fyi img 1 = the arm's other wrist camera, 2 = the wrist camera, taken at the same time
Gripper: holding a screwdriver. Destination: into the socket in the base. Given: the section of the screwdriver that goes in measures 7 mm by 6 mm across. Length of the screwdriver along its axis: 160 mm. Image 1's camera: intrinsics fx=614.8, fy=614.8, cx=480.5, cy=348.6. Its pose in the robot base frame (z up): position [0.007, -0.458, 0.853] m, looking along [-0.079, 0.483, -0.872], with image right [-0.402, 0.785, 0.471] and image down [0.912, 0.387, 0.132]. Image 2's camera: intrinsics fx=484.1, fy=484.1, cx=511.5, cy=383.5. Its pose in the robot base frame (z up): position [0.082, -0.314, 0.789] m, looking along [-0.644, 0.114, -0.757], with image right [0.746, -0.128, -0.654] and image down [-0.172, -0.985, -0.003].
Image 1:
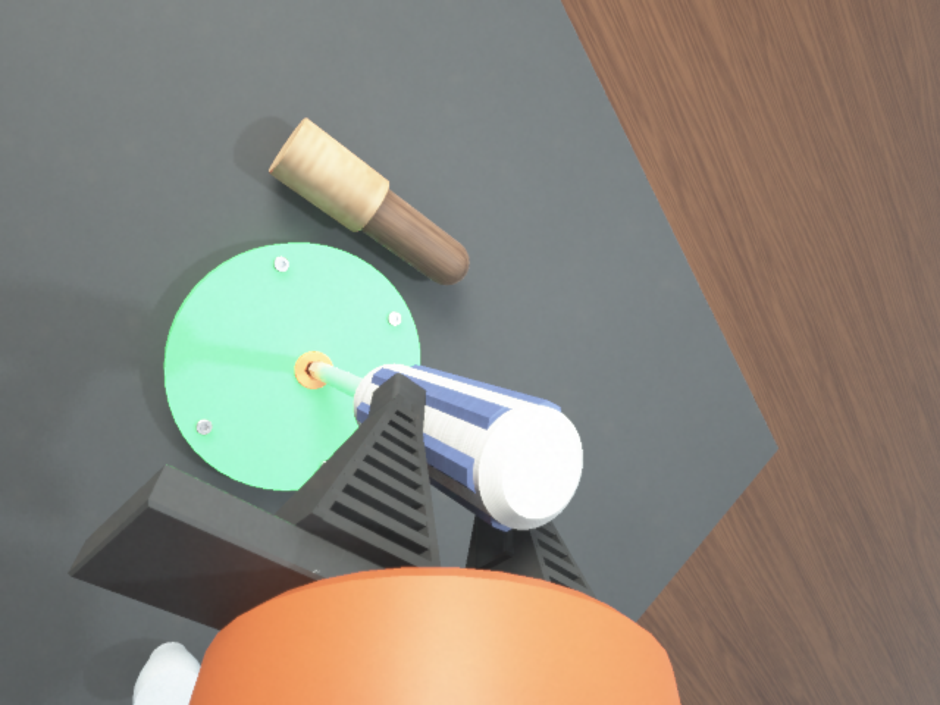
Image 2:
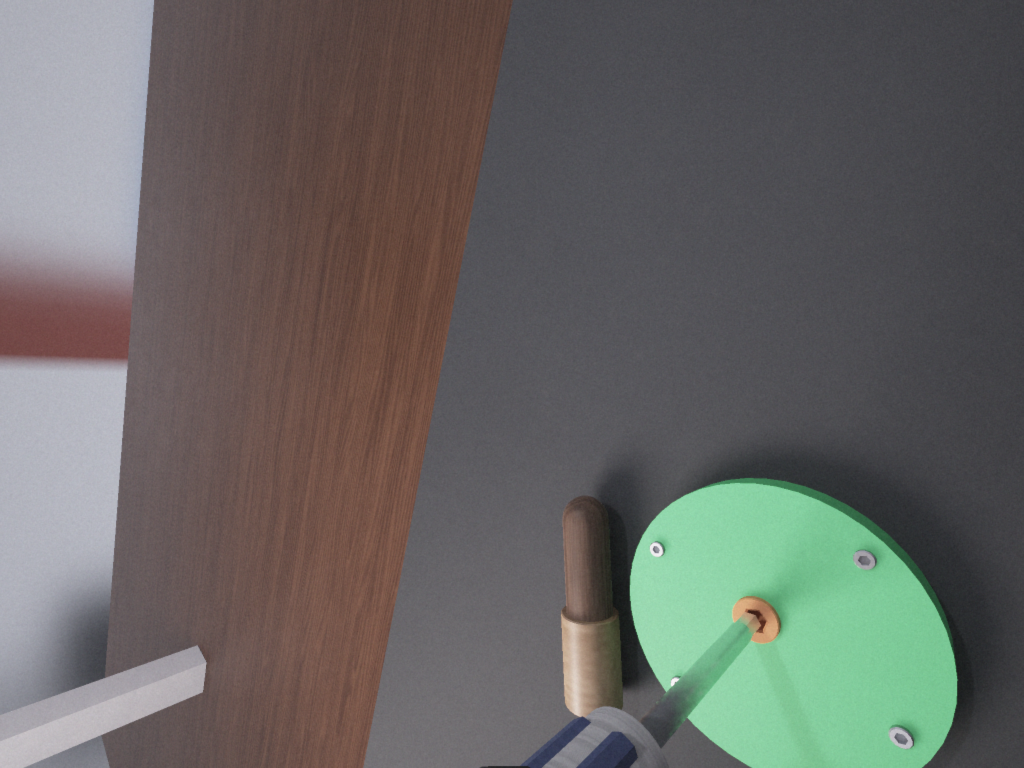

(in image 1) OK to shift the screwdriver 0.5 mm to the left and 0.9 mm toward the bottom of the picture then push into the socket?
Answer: Not yet. Swing the screwdriver's rear end 2.6° toward the bottom of the picture, pivoting on its tip. Twist it 9.8° anticlockwise, as seen from its rear end. Then make that move, and guide it straight in.
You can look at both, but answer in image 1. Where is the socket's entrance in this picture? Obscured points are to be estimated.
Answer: (314, 370)
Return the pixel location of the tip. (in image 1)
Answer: (316, 369)
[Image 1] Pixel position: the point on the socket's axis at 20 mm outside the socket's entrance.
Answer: (327, 379)
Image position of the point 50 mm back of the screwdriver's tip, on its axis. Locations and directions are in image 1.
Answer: (354, 386)
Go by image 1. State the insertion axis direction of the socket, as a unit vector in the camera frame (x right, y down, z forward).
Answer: [-0.47, -0.13, 0.87]
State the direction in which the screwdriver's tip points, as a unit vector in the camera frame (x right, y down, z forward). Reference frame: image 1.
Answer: [-0.48, -0.09, 0.87]
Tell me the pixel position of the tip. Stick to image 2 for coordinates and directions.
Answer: (750, 621)
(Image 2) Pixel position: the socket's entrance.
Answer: (754, 620)
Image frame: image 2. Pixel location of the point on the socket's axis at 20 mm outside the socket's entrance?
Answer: (737, 643)
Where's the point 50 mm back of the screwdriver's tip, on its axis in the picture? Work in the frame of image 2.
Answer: (690, 688)
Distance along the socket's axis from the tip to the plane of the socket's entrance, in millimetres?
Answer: 1.4 mm
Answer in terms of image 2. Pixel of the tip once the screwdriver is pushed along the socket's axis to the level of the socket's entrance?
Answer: (751, 620)
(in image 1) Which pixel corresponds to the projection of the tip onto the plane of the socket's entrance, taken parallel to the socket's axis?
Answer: (315, 368)
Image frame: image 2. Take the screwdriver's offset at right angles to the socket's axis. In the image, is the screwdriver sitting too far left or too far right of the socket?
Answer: Left
